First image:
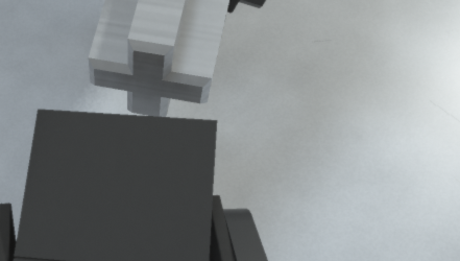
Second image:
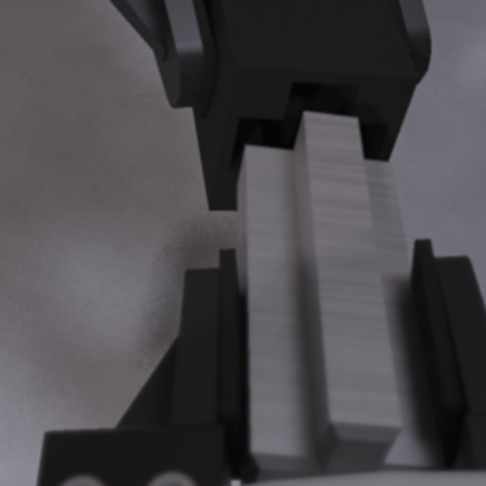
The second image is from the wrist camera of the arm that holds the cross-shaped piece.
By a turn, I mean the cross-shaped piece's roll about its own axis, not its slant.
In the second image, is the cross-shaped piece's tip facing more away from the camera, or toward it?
Away
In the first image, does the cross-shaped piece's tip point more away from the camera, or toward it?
Toward
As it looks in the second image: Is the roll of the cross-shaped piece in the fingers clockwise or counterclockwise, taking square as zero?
Clockwise
